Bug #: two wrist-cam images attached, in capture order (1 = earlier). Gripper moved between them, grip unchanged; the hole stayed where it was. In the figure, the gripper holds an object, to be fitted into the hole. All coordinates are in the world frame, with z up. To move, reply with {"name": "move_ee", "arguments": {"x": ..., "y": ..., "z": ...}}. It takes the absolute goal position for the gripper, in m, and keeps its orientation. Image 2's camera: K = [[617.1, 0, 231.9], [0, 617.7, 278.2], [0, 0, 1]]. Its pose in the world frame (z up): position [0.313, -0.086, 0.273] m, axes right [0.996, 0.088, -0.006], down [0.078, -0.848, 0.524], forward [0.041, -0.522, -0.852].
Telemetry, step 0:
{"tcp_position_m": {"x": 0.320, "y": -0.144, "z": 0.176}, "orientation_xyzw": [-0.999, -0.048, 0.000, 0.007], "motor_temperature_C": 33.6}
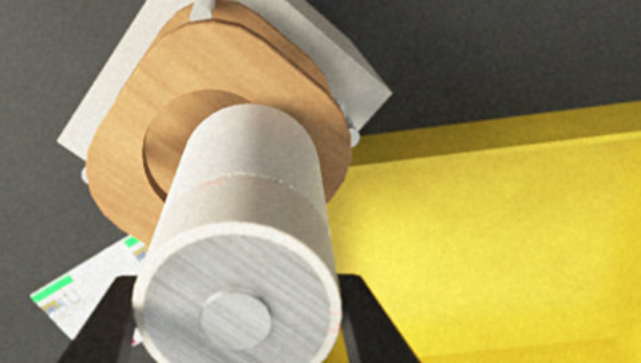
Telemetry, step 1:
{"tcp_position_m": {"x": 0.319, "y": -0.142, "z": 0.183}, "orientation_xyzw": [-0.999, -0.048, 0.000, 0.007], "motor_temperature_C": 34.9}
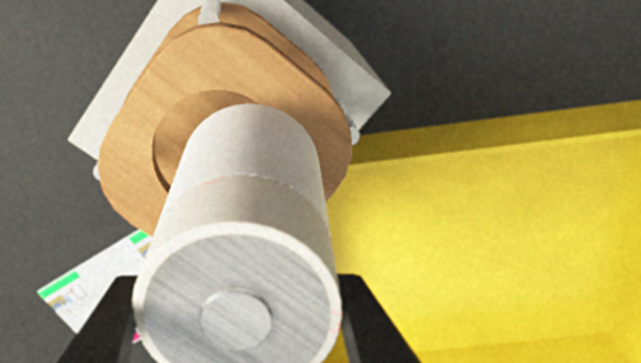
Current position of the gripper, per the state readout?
{"x": 0.319, "y": -0.142, "z": 0.183}
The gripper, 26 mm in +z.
{"name": "move_ee", "arguments": {"x": 0.319, "y": -0.142, "z": 0.209}}
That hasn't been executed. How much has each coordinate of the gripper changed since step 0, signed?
{"x": -0.001, "y": 0.002, "z": 0.007}
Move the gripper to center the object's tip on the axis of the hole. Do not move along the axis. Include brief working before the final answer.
Now at {"x": 0.319, "y": -0.142, "z": 0.183}
Move by {"x": -0.008, "y": -0.001, "z": 0.000}
x: 0.319 - 0.008 = 0.311
y: -0.142 - 0.001 = -0.143
z: 0.183 + 0.000 = 0.183
Answer: {"name": "move_ee", "arguments": {"x": 0.311, "y": -0.143, "z": 0.183}}
